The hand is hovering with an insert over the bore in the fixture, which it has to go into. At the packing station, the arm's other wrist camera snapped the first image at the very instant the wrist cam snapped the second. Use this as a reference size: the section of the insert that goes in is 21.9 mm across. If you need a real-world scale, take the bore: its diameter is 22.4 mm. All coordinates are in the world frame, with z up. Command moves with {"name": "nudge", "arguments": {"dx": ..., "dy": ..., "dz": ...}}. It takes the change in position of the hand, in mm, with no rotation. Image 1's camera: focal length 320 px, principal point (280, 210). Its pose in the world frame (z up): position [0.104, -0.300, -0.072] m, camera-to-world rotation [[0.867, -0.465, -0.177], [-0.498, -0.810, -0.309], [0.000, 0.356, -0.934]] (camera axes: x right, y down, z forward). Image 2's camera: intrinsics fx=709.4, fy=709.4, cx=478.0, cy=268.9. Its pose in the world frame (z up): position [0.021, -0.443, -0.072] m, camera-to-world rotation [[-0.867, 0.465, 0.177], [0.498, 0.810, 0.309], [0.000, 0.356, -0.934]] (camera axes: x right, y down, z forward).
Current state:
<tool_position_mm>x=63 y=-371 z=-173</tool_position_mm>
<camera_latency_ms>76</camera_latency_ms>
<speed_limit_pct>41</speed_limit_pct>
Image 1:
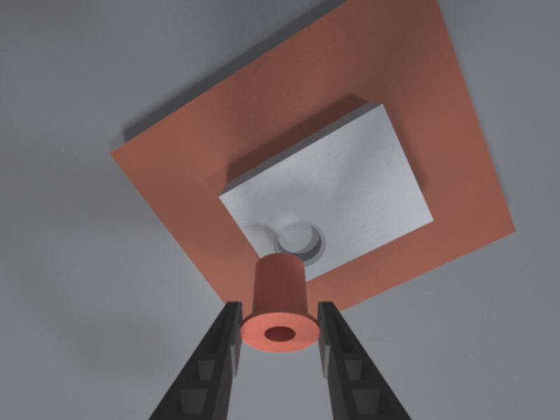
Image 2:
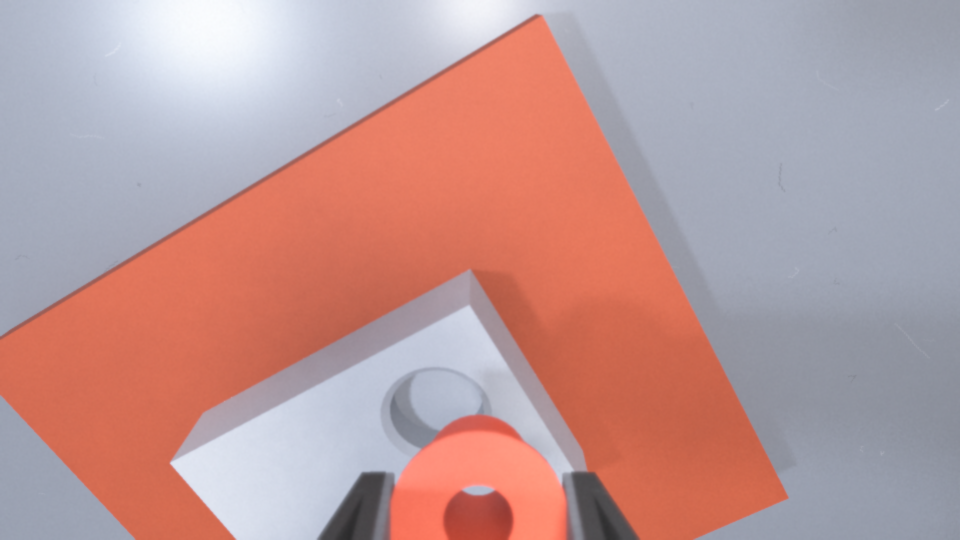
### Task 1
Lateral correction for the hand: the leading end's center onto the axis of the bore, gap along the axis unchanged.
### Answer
{"name": "nudge", "arguments": {"dx": 9, "dy": -4, "dz": 0}}
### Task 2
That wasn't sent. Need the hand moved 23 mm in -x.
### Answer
{"name": "nudge", "arguments": {"dx": -23, "dy": 0, "dz": 0}}
